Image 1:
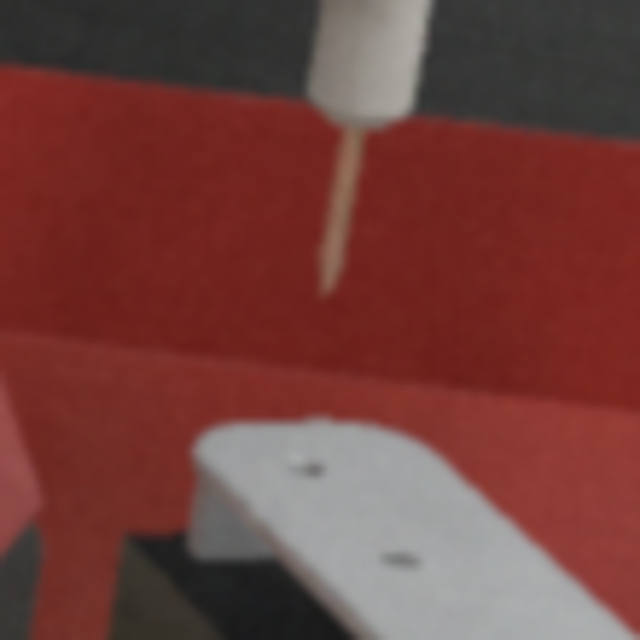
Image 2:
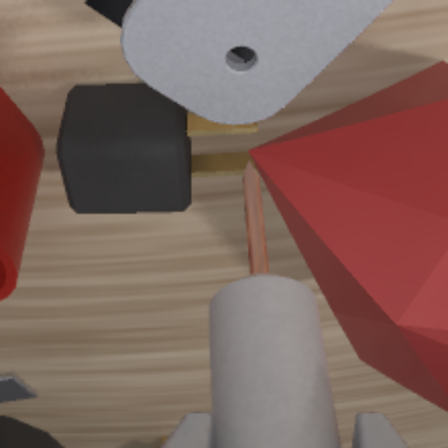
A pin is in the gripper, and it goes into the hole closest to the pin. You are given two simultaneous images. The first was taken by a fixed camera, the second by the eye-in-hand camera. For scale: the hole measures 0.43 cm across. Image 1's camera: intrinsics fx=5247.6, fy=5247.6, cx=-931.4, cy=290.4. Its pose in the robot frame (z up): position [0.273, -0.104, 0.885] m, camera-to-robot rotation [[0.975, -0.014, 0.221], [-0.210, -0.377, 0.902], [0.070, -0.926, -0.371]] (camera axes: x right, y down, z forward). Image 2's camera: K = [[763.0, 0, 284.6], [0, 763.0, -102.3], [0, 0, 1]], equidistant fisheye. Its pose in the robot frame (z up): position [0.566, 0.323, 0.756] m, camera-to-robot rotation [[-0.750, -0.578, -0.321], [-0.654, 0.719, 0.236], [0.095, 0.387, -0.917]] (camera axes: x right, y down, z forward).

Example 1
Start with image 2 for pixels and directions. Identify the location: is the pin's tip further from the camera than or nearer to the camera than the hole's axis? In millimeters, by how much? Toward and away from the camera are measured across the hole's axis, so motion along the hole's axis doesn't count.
1.0 mm further
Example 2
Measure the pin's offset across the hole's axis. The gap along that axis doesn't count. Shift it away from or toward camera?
Toward
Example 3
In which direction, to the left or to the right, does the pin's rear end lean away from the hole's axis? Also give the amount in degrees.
0 degrees
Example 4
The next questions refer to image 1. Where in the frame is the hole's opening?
(304, 466)
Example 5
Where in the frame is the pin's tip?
(325, 292)
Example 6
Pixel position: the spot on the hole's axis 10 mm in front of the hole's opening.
(319, 380)
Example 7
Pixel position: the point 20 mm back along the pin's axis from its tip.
(356, 114)
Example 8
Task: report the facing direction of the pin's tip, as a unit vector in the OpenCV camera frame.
[-0.07, 0.93, 0.37]
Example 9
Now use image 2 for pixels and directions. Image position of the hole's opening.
(241, 60)
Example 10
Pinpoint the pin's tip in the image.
(249, 162)
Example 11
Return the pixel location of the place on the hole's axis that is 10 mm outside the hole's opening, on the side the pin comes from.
(244, 104)
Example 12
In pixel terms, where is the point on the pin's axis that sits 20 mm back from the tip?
(261, 295)
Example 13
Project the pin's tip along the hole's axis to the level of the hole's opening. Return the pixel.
(241, 65)
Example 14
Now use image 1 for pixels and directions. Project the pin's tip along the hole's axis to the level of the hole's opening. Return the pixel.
(296, 464)
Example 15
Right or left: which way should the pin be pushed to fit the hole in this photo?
It should be pushed to the right.
